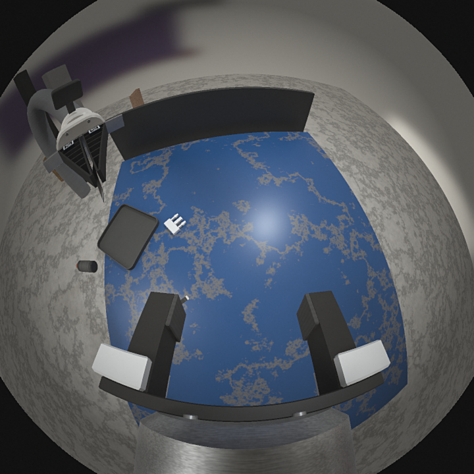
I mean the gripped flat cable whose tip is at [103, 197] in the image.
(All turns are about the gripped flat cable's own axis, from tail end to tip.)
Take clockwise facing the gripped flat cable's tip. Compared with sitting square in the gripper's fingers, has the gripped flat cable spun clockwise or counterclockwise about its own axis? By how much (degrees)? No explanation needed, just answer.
Clockwise, 29°
